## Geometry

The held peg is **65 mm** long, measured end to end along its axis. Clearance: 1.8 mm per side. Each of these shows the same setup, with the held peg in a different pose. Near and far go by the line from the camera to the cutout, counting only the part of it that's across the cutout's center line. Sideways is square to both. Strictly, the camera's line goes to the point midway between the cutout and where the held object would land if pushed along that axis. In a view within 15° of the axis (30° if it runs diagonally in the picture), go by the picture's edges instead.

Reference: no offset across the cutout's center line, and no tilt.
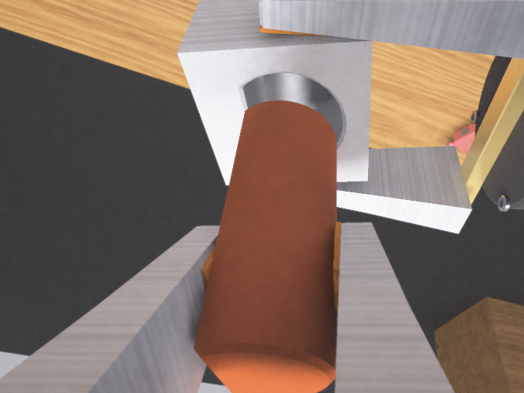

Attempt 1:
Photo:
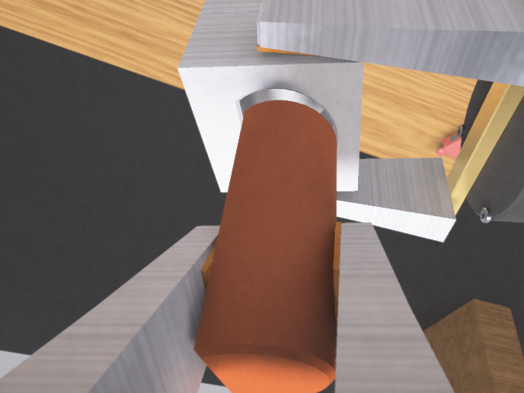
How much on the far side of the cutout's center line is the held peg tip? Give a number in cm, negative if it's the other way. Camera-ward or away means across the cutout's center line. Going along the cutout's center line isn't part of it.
-0.61
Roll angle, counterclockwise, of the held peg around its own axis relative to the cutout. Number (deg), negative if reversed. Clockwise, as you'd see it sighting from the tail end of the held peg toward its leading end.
1.6
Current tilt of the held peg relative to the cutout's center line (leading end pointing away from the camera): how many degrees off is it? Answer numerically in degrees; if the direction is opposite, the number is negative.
-0.3
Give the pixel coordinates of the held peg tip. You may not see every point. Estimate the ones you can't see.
x=284, y=142
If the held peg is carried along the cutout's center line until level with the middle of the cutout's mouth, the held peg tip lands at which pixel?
x=286, y=122

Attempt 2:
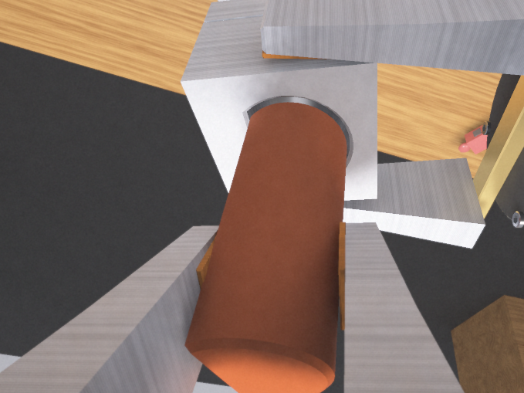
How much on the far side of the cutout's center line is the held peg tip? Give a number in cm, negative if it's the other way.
-0.21
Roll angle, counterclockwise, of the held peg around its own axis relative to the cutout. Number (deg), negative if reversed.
7.0
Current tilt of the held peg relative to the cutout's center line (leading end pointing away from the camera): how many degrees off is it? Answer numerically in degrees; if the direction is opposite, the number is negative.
1.0
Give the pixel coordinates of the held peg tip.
x=294, y=144
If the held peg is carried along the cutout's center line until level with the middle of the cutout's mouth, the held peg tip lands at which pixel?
x=294, y=142

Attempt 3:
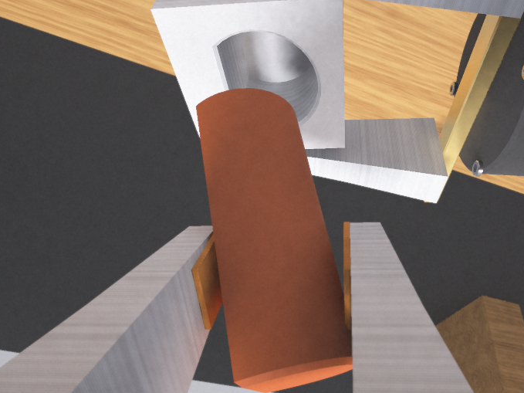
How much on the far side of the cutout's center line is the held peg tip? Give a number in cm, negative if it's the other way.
-0.03
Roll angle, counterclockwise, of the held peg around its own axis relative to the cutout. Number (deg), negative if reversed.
0.4
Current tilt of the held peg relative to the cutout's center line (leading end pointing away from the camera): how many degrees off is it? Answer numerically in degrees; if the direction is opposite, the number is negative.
-7.3
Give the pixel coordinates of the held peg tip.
x=241, y=126
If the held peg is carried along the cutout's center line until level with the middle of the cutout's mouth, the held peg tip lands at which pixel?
x=250, y=84

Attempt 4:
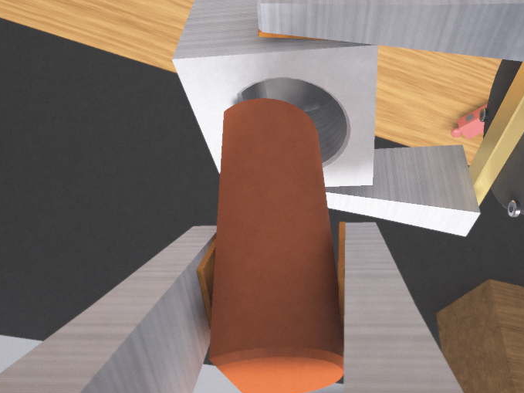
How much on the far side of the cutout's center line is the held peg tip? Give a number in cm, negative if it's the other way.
0.20
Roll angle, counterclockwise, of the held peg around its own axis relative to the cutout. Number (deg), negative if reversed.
-0.5
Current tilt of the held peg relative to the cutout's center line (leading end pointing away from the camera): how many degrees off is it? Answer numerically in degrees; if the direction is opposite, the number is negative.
1.6
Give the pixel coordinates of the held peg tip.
x=265, y=139
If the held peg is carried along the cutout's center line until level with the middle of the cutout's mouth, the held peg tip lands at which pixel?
x=266, y=134

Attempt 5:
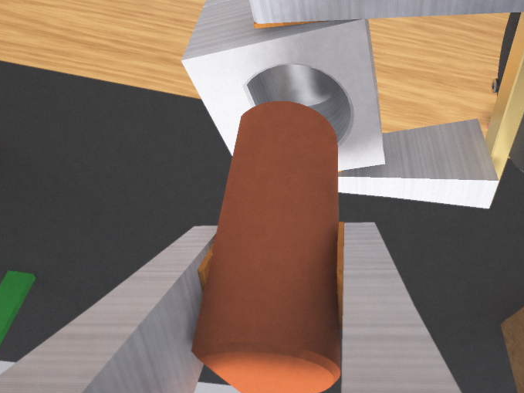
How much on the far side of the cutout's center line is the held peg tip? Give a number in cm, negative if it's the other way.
0.08
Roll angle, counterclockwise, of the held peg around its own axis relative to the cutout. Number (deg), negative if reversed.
-1.1
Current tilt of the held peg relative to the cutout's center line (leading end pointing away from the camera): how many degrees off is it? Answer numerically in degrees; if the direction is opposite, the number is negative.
0.4
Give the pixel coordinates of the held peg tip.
x=285, y=143
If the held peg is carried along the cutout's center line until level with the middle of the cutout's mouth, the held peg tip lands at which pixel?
x=287, y=119

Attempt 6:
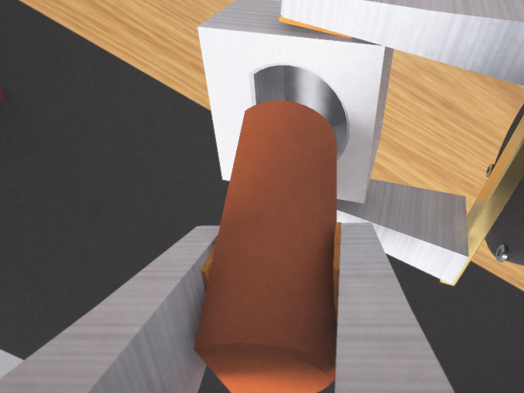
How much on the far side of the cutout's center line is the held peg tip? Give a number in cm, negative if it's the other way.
0.19
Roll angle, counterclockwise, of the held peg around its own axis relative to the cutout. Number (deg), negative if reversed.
4.4
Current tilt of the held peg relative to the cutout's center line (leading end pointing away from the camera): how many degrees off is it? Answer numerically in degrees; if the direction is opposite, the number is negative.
-3.7
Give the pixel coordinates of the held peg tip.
x=284, y=142
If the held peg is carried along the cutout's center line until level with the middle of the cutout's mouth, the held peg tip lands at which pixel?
x=290, y=131
